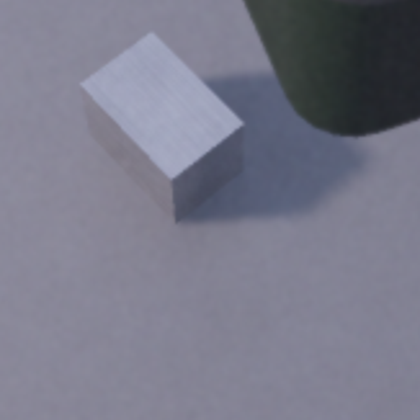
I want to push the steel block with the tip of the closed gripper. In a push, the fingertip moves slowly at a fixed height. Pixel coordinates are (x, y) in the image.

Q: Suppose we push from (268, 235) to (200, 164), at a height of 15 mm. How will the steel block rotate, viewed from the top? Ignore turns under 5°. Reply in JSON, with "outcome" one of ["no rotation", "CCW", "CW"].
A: {"outcome": "no rotation"}
